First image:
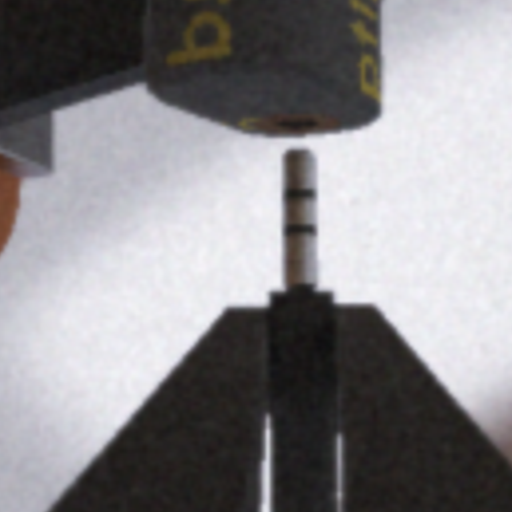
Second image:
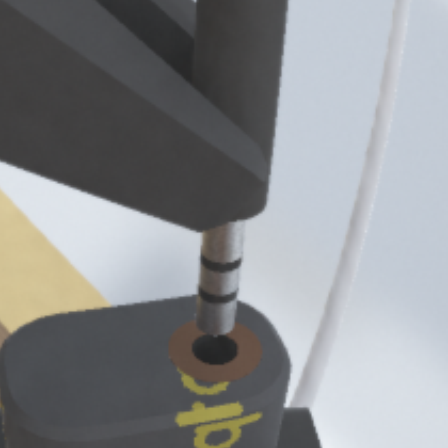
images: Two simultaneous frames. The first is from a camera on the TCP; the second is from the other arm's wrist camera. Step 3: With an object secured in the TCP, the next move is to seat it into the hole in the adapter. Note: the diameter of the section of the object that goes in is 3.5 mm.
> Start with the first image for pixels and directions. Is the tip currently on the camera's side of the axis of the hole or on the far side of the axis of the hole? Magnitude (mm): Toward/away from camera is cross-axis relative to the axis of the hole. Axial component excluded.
0.3 mm to the camera's side
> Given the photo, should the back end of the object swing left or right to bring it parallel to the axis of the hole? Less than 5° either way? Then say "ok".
ok
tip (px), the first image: [298, 149]
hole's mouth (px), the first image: [297, 123]
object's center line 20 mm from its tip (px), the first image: [301, 352]
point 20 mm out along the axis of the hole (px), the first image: [300, 324]
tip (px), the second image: [214, 326]
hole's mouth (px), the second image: [215, 349]
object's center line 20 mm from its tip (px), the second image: [232, 132]
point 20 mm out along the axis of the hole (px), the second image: [232, 164]
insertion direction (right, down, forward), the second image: [-0.02, 0.91, 0.42]
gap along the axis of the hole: 2.7 mm
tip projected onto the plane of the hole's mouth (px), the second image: [212, 347]
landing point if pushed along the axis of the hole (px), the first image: [298, 123]
